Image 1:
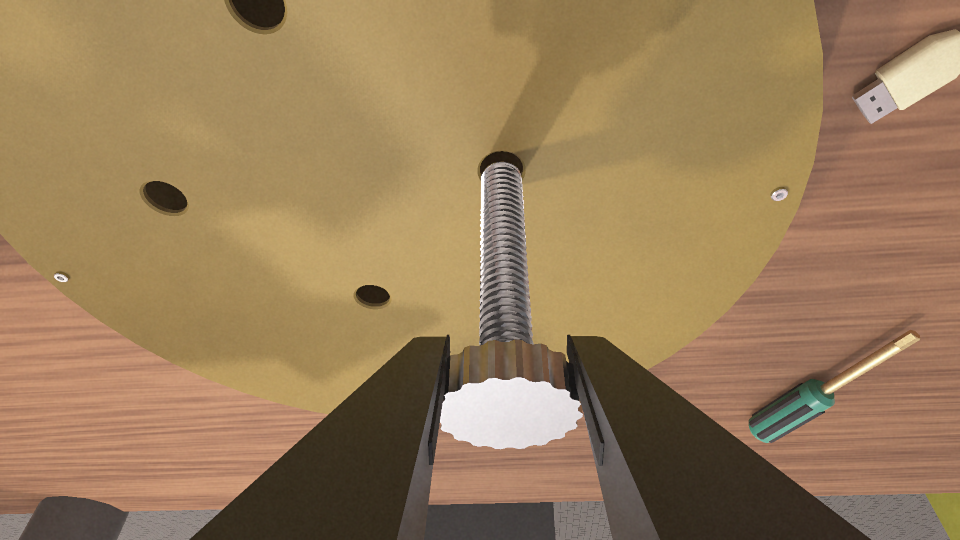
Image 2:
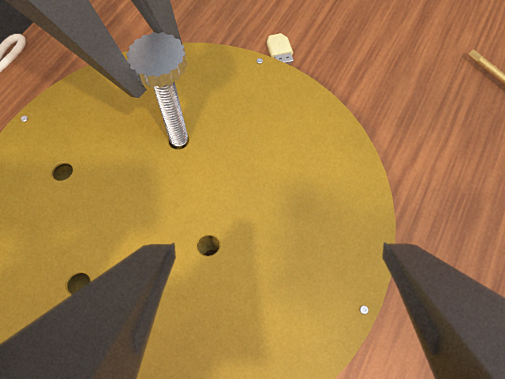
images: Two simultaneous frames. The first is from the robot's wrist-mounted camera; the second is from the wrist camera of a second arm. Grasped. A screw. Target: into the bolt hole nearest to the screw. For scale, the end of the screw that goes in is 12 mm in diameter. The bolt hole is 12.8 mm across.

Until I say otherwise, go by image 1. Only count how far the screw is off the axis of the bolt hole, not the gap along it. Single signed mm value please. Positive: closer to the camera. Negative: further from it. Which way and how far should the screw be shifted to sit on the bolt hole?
0.7
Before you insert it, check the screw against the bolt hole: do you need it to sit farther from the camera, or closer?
Closer
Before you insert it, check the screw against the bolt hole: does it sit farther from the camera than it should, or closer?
Farther
